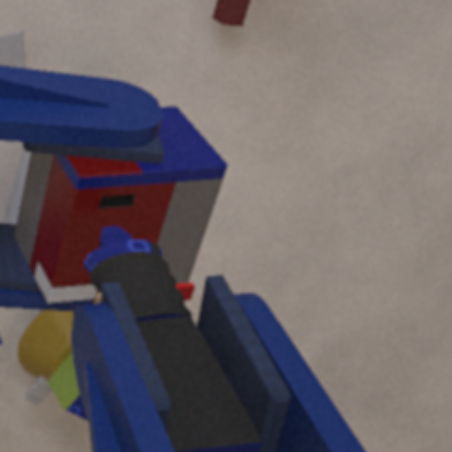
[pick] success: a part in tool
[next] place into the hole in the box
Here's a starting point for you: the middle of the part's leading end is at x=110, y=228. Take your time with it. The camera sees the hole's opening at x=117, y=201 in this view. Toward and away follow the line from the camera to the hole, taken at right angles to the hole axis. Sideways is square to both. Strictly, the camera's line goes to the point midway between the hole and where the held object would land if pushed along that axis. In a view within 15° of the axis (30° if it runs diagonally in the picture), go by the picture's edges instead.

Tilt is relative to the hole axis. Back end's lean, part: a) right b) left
b

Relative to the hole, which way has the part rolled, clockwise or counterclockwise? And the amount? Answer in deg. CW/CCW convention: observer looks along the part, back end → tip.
counterclockwise, 7°

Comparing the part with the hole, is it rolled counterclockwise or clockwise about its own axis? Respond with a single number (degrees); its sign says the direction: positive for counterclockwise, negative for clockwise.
7

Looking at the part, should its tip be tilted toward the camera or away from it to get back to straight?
away

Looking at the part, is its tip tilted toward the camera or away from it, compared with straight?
toward

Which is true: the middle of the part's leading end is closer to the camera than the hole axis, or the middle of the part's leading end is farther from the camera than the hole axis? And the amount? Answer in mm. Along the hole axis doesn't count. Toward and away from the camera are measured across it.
farther, 1.7 mm

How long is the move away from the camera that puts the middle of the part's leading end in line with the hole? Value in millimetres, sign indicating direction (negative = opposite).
-1.7

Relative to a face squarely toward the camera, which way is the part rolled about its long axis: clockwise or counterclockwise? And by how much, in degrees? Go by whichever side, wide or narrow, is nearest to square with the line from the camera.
clockwise, 23°

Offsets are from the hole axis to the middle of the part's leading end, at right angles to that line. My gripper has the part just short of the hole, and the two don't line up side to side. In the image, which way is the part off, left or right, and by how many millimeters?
Left, 3.0 mm

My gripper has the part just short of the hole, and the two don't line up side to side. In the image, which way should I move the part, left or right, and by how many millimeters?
Right, 3.0 mm
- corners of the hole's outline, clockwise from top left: x=102, y=197, x=134, y=194, x=131, y=205, x=99, y=207
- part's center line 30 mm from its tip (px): x=188, y=411
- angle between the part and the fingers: 8°
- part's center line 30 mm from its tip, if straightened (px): x=216, y=392
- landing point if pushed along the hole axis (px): x=104, y=219
